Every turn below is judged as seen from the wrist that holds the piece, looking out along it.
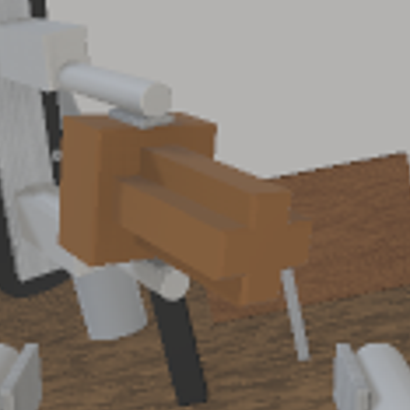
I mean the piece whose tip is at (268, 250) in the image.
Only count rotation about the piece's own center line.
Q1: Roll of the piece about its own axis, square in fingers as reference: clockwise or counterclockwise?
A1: counterclockwise

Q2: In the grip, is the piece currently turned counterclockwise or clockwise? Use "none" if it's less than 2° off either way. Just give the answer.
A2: counterclockwise
